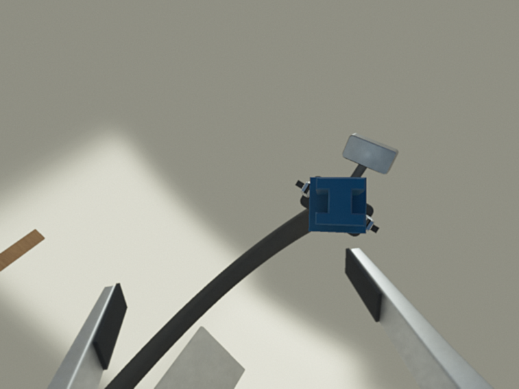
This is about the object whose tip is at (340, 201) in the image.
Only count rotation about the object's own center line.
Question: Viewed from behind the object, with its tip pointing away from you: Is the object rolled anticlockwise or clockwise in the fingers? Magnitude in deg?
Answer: Clockwise, 30°
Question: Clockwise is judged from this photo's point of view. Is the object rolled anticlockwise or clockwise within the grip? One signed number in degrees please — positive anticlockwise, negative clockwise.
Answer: 30
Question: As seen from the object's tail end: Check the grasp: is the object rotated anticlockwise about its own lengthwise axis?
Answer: No
